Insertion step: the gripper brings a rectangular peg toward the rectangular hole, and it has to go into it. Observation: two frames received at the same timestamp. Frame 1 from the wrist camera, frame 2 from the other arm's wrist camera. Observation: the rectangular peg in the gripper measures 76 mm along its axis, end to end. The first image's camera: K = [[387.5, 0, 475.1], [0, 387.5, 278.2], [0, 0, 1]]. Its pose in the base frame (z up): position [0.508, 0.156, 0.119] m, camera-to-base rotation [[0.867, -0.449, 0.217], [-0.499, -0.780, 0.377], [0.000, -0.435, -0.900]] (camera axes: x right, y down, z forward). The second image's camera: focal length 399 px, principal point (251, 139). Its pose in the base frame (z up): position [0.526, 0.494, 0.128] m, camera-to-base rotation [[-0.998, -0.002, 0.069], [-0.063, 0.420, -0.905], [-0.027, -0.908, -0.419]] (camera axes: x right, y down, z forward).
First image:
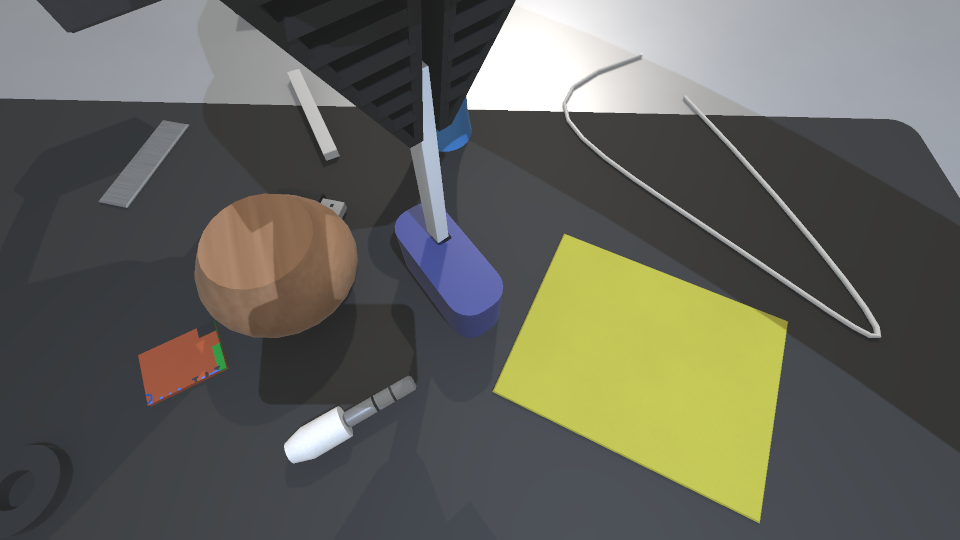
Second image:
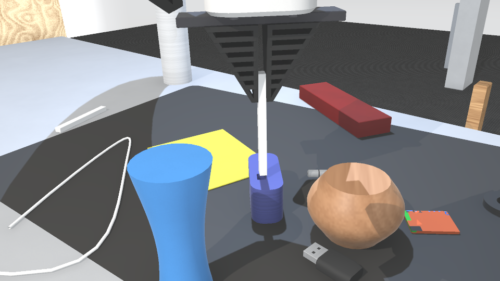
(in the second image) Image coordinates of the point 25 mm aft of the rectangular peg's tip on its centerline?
(262, 142)
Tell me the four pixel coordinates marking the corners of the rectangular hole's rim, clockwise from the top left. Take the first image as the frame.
(427, 231), (440, 223), (452, 238), (439, 245)
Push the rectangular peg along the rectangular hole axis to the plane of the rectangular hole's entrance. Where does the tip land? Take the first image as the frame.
(438, 236)
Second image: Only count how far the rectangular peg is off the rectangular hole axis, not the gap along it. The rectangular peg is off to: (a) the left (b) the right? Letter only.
b
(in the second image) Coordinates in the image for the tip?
(262, 173)
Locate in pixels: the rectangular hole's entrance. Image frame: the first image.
(439, 234)
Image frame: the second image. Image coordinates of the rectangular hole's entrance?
(261, 176)
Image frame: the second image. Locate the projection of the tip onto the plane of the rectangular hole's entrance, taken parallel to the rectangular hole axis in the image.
(262, 176)
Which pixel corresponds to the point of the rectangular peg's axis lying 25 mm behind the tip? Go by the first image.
(431, 195)
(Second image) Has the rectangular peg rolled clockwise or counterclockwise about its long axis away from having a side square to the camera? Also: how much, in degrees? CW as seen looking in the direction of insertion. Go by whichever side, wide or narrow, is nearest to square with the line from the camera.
Unclear from this view: probably between 9° clockwise and 35° counterclockwise. I'd look again from closer, or from another side.
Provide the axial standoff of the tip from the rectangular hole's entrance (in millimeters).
2.5
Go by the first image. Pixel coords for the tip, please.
(437, 233)
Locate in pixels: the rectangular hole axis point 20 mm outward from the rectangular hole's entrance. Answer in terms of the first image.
(435, 205)
